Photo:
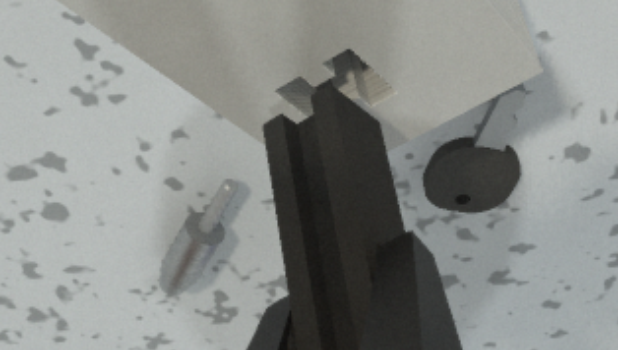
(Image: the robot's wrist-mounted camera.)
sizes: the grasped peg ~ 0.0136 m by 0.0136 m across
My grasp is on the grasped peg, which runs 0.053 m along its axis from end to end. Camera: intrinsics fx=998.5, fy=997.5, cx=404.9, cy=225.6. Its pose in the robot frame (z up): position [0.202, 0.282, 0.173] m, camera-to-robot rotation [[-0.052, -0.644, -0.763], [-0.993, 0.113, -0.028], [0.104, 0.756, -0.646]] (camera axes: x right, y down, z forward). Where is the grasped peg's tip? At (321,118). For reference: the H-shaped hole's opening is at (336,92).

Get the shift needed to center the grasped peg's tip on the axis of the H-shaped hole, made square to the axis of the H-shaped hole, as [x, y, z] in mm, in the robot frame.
[-2.7, -3.4, -0.8]
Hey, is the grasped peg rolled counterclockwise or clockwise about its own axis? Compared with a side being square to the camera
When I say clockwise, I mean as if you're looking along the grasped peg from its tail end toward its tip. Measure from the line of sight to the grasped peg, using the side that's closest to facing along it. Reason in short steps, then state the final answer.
Across its tip, its midline runs from (292,135) to (350,101)
Square to the camera, that would run from (285,125) to (356,112)
So it's rolled about 30° counterclockwise
Final answer: Counterclockwise
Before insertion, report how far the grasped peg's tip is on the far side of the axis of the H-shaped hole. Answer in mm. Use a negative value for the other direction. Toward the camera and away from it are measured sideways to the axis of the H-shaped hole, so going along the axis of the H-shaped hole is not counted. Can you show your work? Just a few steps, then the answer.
Tip at (321,118), H-shaped hole at (336,92)
Gap along the axis ≈ 7.0 mm
Pushed straight in, it lands at (314,85)
Its miss has a component of 11.0 px closer to the camera
Scale that way ≈ 3.84 px/mm
Offset = 11.0 / 3.84 = 2.9 mm
Final answer: -2.9
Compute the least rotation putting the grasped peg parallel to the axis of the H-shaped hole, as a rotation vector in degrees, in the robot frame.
[0, -1, 0]
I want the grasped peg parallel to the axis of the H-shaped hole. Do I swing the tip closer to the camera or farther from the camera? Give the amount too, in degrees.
Closer, 1°
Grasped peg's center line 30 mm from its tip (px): (352,279)
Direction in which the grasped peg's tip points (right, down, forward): [-0.19, -0.83, 0.52]
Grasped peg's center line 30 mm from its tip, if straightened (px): (353,280)
